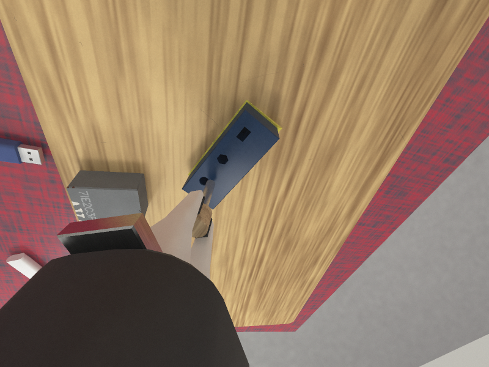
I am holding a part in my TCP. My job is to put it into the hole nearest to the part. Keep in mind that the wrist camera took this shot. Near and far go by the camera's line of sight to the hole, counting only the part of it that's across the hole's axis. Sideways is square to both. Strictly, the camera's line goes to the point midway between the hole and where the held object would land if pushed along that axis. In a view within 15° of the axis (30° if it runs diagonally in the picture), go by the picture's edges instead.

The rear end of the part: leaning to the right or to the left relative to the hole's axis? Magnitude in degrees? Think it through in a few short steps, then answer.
Leading end at [211, 183]
30 mm back along its center line: [201, 208]
If it were straight, that would be at [202, 208]
The difference has a component of 0.1 px to the left
At about 1.7 px/mm, that's 0.1 / 1.7 = 0.1 mm
Its rear end leans asin(0.1 / 30) = 0° that way
Answer: 0°
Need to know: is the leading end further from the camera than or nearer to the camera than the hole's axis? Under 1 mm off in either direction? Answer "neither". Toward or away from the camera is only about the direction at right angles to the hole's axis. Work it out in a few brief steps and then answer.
Leading end at [211, 183], hole at [204, 181]
Gap along the axis ≈ 3.6 mm
Pushed straight in, it lands at [212, 180]
Its miss has a component of 3.6 px nearer to the camera
Scale that way ≈ 1.18 px/mm
Offset = 3.6 / 1.18 = 3.1 mm
Answer: Nearer
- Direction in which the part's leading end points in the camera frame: [0.06, -0.50, 0.86]
